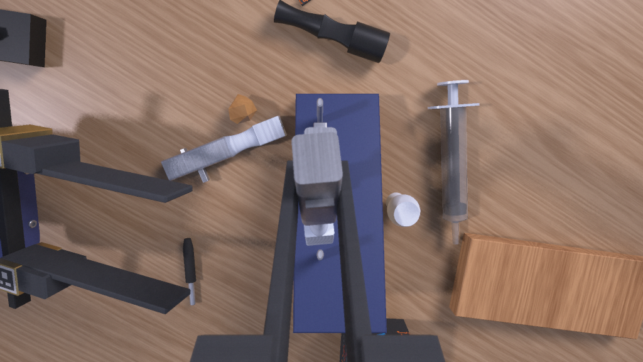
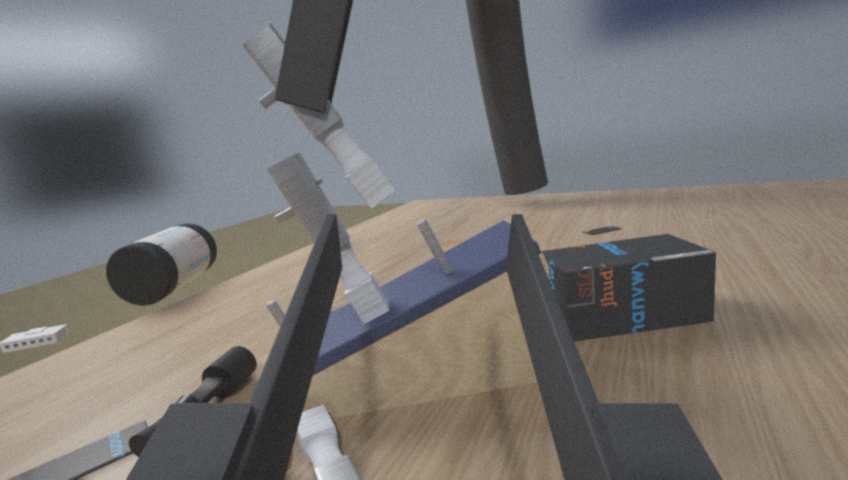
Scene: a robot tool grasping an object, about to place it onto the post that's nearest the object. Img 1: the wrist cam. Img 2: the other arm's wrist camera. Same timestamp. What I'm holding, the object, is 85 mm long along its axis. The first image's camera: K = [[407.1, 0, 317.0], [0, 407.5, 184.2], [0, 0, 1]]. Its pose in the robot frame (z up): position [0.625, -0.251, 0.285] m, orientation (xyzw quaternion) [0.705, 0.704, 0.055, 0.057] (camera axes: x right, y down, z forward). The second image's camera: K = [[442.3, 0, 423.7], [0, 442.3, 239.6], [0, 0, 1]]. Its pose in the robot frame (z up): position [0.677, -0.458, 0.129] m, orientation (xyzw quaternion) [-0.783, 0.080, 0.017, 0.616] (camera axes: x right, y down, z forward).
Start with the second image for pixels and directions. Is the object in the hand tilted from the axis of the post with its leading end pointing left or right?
right
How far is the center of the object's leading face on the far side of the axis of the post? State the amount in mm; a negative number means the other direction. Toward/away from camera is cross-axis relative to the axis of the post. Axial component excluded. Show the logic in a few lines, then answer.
Leading end at (382, 198), post at (420, 220)
Gap along the axis ≈ 18.2 mm
Pushed straight on, it lands at (400, 232)
Its miss has a component of 0.3 px toward the camera
Scale that way ≈ 0.44 px/mm
Offset = 0.3 / 0.44 = 0.7 mm
Final answer: -0.7
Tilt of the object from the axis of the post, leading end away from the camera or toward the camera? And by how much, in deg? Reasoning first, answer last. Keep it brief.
If it were straight, the object would be seen about 83° from end-on
It's seen about 83° from end-on
Its rear end leans 83 - 83 = 0°
Final answer: 0°
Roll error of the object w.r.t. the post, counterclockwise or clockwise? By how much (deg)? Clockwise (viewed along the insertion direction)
counterclockwise, 5°
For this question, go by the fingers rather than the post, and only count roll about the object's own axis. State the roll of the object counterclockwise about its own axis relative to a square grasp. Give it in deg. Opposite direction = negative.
5
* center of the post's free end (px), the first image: (320, 254)
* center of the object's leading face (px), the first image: (318, 229)
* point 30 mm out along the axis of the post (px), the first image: (320, 252)
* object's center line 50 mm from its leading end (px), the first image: (317, 196)
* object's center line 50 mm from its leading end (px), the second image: (313, 108)
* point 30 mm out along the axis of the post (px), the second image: (390, 164)
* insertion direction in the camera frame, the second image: [0.46, 0.85, 0.25]
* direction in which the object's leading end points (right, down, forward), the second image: [0.58, 0.77, 0.25]
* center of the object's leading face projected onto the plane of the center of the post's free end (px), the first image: (318, 232)
